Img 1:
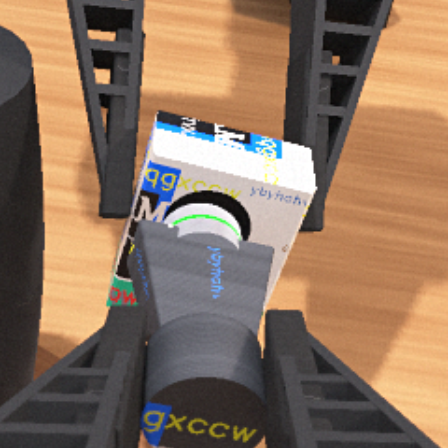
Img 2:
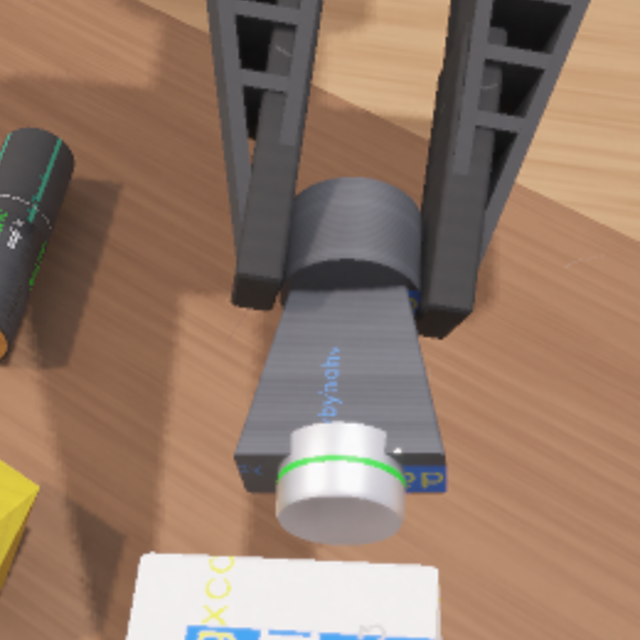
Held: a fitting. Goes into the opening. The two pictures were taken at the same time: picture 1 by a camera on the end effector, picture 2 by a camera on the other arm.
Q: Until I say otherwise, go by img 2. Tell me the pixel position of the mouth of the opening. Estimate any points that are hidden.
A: (316, 604)
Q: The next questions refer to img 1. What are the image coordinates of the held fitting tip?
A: (199, 235)
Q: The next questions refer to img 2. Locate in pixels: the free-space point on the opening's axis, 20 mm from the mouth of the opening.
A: (330, 458)
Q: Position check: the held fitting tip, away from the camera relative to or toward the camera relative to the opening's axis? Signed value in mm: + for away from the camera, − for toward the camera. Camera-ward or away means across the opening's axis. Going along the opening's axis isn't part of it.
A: -5
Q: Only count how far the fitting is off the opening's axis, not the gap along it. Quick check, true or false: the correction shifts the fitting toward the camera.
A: False
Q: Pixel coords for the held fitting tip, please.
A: (339, 521)
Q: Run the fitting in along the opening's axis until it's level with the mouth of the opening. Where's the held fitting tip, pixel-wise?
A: (333, 592)
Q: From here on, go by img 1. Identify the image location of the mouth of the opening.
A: (206, 226)
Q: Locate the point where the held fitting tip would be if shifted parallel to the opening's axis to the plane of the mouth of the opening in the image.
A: (200, 207)
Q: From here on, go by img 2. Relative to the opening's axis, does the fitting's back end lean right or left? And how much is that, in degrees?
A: left, 2 degrees
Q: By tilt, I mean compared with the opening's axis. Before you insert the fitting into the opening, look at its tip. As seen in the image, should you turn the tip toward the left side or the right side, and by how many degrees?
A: The left side, 2 degrees
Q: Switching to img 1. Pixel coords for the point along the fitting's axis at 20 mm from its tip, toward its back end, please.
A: (201, 305)
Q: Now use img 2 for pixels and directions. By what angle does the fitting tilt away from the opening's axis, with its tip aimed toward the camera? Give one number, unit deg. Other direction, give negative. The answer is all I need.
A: 0
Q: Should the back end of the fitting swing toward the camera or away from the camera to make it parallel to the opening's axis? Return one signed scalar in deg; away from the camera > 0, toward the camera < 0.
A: 0
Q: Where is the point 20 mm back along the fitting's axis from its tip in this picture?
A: (346, 380)
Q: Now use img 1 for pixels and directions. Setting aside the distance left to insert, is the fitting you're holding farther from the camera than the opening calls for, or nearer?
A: Nearer
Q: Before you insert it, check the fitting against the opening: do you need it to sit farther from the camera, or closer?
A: Farther
